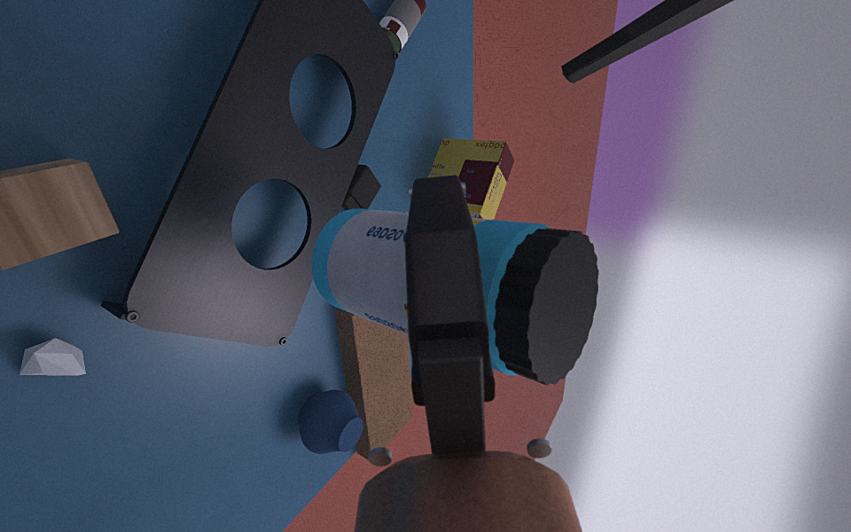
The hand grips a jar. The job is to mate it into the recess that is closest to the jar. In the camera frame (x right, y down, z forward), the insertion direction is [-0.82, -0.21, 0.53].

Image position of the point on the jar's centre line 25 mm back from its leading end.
(383, 266)
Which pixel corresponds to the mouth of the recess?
(275, 225)
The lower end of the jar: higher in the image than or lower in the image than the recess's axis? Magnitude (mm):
7.6 mm lower
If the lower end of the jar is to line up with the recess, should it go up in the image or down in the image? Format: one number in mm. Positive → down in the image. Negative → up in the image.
-7.6
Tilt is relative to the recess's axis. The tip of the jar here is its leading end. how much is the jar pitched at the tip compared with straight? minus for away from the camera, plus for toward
-11°
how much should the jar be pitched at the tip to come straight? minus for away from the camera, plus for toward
+11°
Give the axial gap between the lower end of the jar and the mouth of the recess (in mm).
71.3
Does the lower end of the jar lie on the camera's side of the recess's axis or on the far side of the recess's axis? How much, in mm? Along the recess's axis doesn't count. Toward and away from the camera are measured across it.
1.9 mm to the far side
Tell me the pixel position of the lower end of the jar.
(354, 259)
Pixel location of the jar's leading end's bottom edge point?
(343, 304)
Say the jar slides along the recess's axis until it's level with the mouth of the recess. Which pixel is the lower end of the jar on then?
(274, 237)
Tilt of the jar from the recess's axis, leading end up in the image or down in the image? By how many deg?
2° down
